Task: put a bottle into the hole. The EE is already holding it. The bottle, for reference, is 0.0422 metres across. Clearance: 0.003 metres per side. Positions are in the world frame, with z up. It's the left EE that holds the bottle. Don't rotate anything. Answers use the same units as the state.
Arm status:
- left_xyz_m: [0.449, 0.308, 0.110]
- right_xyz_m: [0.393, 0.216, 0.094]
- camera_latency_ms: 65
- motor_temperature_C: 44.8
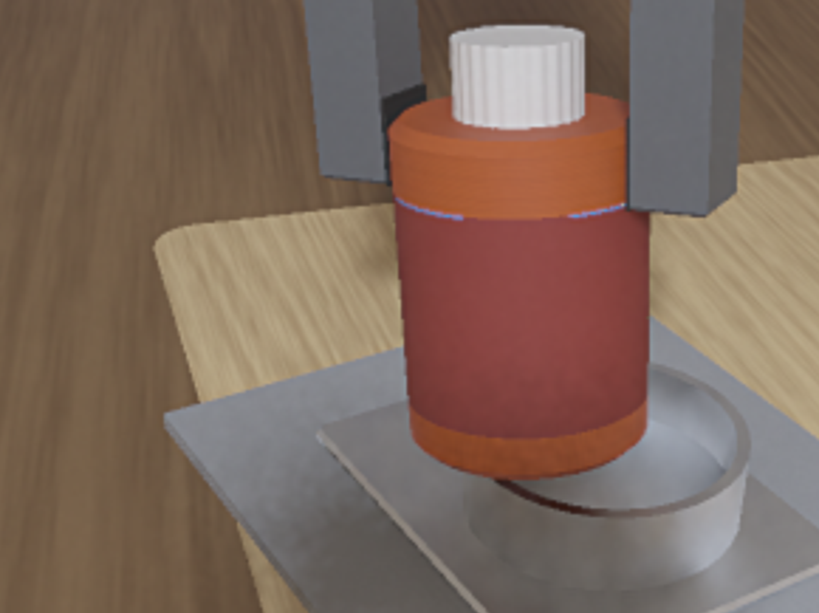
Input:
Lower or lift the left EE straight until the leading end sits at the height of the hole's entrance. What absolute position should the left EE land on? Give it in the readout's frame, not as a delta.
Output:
[0.449, 0.308, 0.106]
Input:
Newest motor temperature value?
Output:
44.8 C
